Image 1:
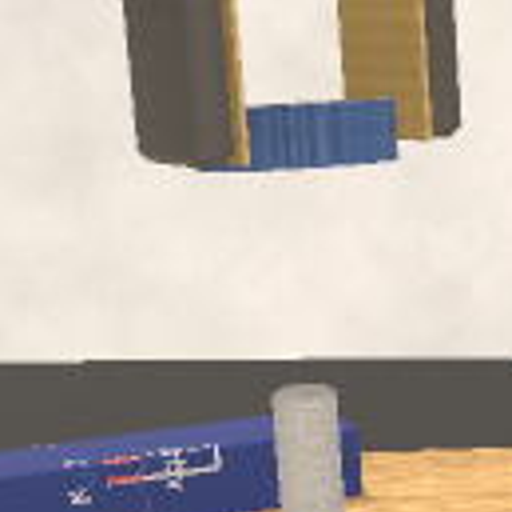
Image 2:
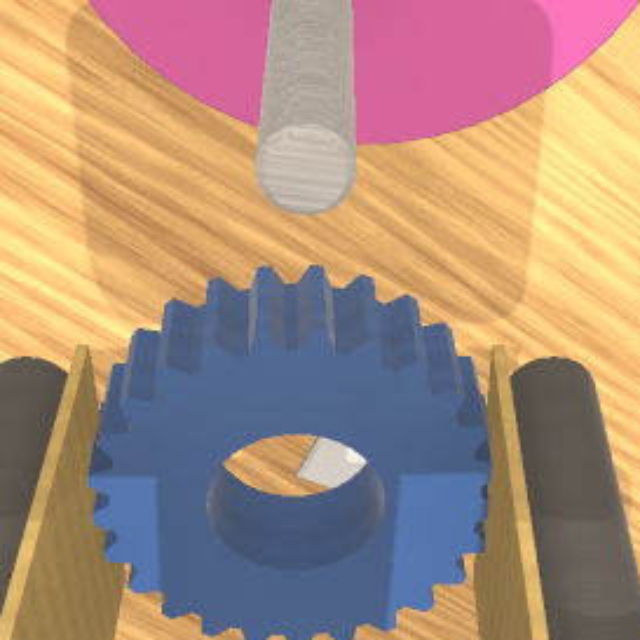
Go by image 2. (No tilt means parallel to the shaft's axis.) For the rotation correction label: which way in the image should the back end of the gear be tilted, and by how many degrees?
Left, 2°

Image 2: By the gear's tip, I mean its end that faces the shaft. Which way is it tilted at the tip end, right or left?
left

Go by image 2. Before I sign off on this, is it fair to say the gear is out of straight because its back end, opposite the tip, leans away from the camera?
No

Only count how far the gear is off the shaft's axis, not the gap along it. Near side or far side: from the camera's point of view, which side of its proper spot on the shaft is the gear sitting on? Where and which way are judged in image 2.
Far side

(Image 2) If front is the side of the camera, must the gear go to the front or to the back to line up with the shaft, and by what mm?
To the front, 4 mm.

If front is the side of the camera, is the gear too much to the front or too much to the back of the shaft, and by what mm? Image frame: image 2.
Too much to the back, 4 mm.
